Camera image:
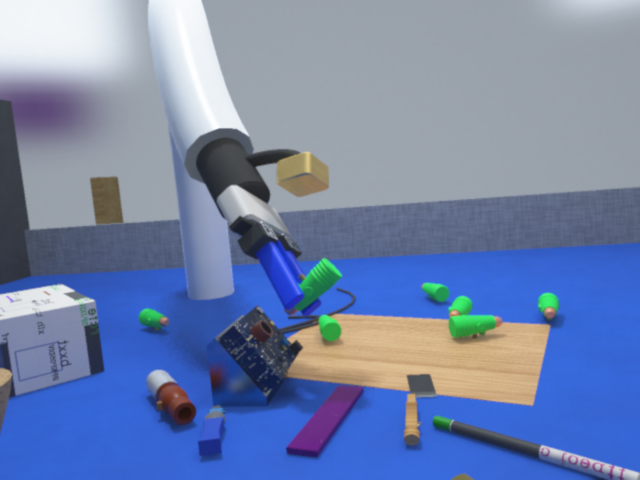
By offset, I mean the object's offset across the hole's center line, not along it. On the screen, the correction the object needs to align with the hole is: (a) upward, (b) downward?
(a) upward
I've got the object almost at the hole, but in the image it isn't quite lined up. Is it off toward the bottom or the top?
bottom
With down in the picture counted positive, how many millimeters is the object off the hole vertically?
1.7 mm
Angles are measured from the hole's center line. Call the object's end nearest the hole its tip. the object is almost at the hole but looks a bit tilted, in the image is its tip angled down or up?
its tip is angled down.
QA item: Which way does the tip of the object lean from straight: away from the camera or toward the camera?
The tip leans 6° toward the camera.
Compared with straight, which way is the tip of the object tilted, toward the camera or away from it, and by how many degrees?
Toward the camera, 6°
